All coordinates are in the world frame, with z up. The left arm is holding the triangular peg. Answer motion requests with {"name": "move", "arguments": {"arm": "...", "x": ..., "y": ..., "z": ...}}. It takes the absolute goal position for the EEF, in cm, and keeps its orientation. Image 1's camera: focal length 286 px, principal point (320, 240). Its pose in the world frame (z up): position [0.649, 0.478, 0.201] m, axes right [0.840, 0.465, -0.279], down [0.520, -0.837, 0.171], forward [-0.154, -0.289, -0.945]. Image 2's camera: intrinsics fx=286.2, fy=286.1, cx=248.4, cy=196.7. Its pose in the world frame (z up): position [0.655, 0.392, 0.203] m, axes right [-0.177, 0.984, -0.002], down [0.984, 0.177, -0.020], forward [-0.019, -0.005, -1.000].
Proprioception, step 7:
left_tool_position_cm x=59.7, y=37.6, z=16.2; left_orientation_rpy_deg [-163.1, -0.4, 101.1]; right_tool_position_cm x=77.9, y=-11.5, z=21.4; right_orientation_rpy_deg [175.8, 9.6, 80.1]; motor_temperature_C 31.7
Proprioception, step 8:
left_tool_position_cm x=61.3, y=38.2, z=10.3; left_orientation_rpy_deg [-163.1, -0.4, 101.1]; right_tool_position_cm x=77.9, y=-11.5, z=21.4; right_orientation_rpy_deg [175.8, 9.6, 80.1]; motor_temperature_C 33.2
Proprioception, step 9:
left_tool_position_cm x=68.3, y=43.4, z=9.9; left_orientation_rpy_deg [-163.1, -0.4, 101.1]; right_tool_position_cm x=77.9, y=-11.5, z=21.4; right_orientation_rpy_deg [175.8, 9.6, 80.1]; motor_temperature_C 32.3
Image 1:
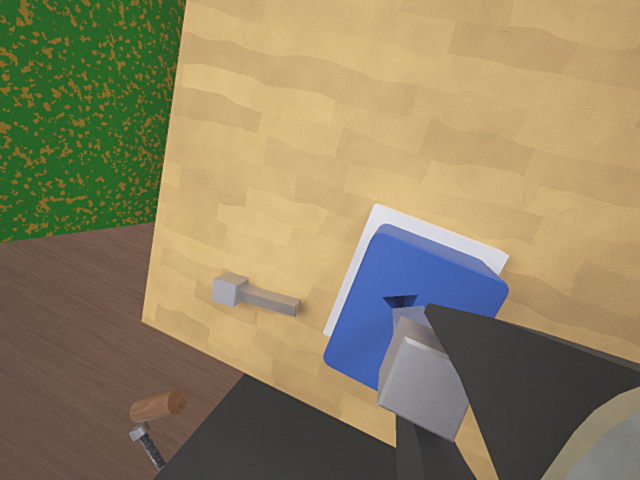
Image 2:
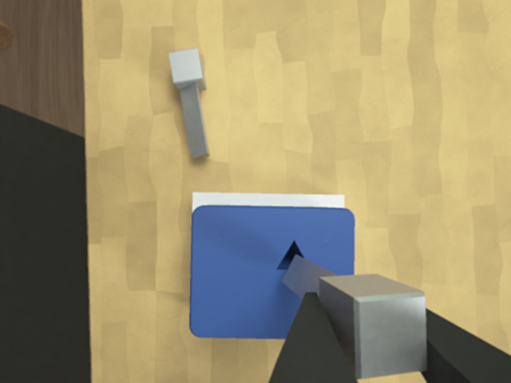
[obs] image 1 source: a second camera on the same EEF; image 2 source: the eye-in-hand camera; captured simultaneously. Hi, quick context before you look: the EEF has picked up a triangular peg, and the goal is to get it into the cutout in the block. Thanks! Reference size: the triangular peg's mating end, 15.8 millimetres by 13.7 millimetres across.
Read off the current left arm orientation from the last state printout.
[-163.1, -0.4, 101.1]
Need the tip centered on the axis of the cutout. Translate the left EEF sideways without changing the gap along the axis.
{"name": "move", "arguments": {"arm": "left", "x": 67.8, "y": 43.4, "z": 9.9}}
